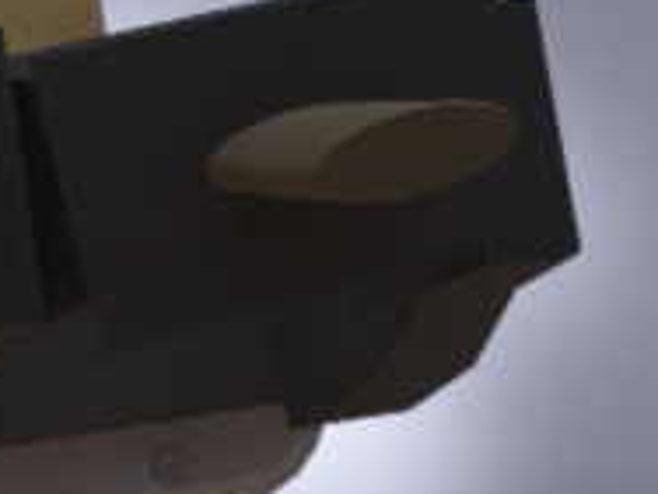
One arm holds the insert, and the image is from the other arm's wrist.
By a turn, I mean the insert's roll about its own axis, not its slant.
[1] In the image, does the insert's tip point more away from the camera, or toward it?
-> Toward
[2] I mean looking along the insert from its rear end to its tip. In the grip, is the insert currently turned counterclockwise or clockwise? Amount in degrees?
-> 9° clockwise
